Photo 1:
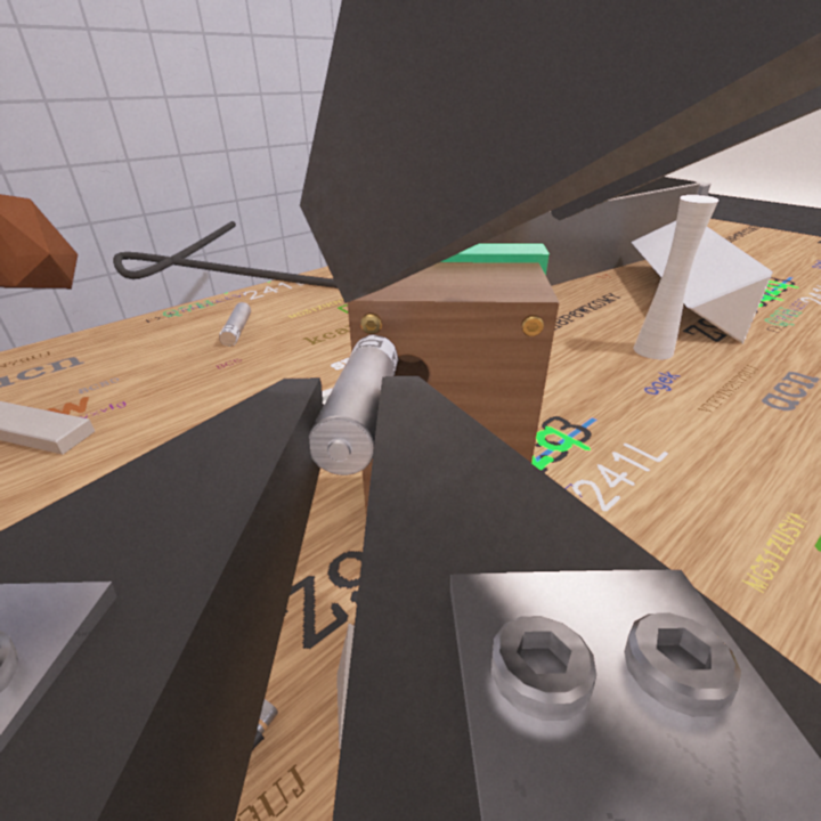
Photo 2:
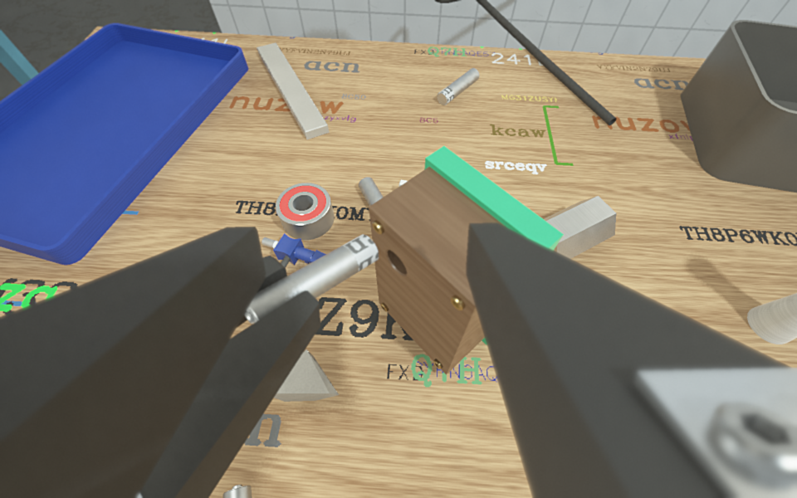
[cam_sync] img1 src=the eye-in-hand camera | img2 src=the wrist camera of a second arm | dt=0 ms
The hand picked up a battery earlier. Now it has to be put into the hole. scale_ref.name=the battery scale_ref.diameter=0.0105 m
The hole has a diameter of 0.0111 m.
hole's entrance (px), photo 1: (407, 375)
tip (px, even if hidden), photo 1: (375, 356)
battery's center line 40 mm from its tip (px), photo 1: (344, 435)
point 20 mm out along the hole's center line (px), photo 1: (402, 421)
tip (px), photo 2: (369, 247)
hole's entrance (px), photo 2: (396, 262)
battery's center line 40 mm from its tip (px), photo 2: (264, 308)
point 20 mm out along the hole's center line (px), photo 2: (353, 295)
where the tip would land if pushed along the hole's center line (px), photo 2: (382, 238)
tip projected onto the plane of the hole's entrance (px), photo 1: (377, 345)

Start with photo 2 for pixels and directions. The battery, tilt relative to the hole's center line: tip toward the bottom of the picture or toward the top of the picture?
down

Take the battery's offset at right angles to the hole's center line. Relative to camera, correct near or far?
Far

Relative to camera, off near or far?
Near

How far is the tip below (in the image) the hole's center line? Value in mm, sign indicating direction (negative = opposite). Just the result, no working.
-10.1

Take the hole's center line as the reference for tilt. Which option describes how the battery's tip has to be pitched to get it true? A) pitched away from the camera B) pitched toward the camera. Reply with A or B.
B

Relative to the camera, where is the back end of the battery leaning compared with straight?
Toward the camera
